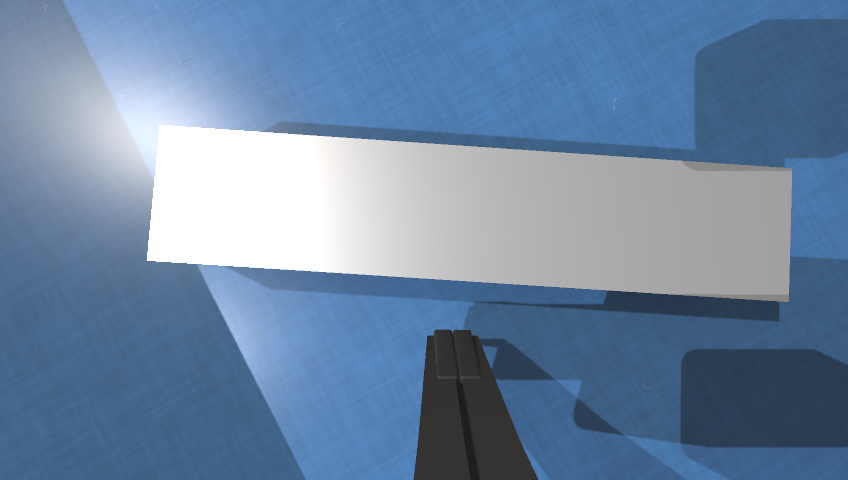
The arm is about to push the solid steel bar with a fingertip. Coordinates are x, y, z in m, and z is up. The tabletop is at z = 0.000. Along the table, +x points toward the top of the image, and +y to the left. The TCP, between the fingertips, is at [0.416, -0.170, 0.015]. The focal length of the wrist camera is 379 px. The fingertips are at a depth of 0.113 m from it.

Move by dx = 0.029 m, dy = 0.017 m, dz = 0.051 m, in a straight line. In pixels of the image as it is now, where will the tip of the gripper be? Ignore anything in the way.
[377, 246]

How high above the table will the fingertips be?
0.066 m

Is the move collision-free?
Yes

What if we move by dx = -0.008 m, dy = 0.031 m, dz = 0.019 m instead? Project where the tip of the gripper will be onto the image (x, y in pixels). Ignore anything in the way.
[332, 402]
